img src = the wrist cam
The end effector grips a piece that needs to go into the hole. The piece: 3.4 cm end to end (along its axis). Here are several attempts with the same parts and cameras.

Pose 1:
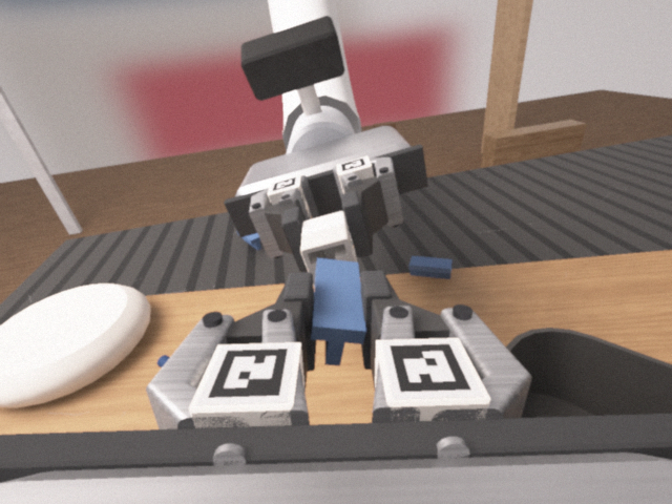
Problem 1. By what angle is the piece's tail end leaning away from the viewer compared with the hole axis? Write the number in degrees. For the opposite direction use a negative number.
0
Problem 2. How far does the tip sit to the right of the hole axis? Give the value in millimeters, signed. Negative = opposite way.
1.3
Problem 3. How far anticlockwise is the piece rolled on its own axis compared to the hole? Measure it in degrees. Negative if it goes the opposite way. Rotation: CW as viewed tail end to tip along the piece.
-23
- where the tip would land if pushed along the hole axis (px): [333, 260]

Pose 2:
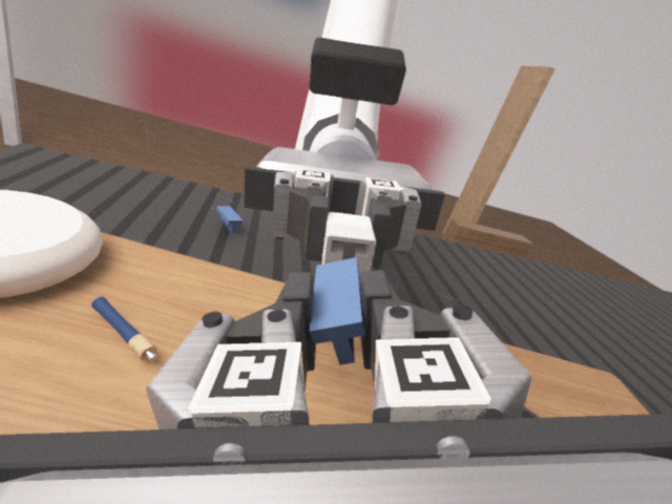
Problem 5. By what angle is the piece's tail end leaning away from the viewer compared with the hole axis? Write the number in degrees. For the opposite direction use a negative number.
3
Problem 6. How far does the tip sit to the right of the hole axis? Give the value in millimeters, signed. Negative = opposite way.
-3.1
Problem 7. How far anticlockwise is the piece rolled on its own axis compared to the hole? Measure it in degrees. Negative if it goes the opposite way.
21
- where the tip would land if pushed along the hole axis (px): [340, 262]

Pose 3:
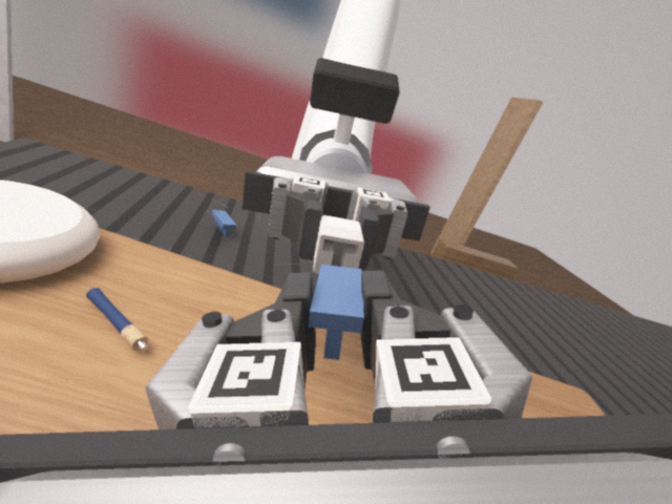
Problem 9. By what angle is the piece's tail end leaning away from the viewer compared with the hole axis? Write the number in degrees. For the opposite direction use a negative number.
-4
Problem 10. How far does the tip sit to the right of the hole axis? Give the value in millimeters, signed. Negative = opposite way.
0.0
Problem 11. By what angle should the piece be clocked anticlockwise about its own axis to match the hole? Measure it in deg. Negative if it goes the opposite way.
-5
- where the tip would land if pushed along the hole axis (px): [338, 257]

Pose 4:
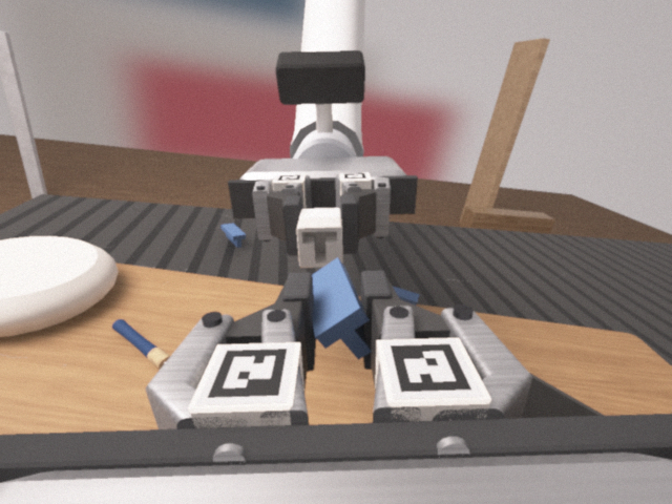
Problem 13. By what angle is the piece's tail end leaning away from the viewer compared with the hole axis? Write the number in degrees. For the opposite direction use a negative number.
-3
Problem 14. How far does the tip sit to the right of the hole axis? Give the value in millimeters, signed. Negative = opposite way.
5.2
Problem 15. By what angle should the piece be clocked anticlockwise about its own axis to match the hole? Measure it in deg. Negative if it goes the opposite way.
-32
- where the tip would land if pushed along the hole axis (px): [332, 253]

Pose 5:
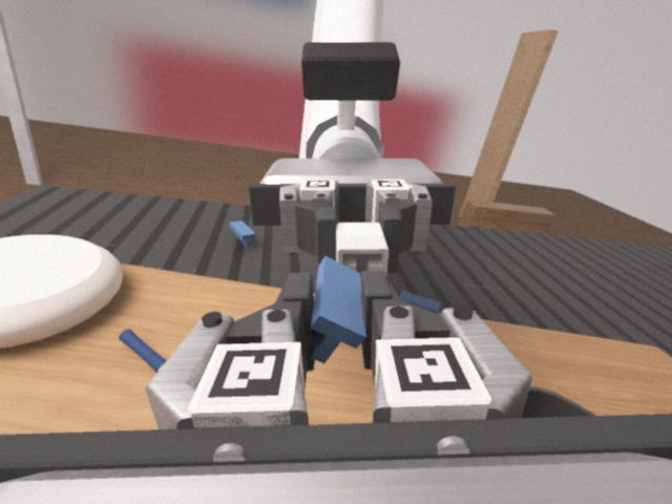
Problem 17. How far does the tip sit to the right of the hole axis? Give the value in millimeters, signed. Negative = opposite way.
-10.9
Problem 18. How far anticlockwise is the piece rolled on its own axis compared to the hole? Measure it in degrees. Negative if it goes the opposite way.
-30
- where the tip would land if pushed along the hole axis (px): [333, 271]

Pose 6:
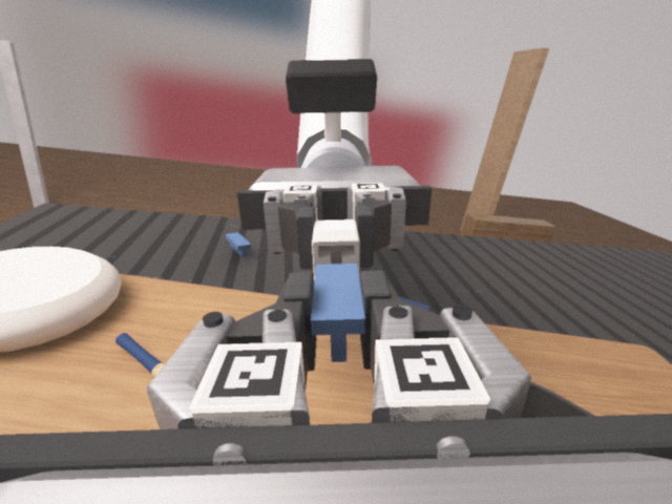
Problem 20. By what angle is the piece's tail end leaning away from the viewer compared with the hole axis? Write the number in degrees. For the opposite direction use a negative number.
0
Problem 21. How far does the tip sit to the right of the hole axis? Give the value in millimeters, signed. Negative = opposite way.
0.0
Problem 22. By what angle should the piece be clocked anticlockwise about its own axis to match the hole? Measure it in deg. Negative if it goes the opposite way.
0
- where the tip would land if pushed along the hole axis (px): [336, 262]

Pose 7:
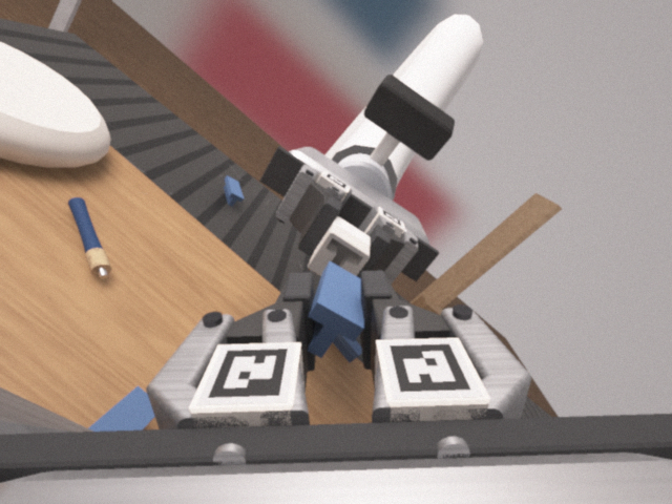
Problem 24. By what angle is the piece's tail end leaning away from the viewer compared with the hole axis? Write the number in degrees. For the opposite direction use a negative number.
-3
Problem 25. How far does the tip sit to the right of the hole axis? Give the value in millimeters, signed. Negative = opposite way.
1.8
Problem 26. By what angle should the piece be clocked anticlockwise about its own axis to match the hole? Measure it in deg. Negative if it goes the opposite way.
-2
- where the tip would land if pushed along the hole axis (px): [340, 270]

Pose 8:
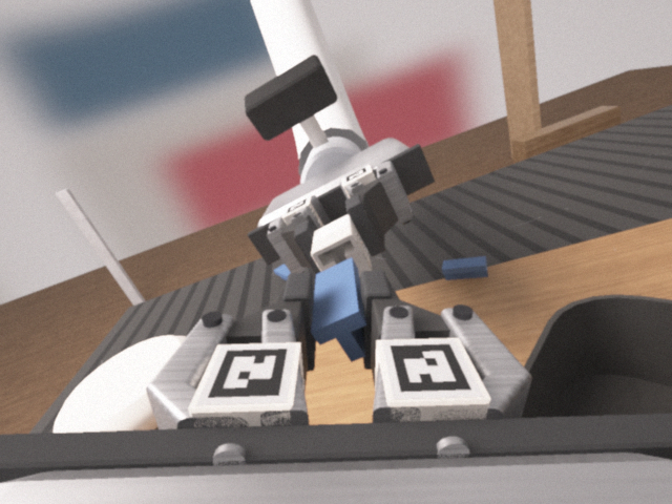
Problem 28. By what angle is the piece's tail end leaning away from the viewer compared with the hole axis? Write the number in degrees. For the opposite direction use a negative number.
0
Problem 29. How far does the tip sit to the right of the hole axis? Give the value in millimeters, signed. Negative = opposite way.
0.0
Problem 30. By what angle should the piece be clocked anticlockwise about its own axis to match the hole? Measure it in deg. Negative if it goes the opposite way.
0
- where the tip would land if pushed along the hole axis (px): [342, 262]
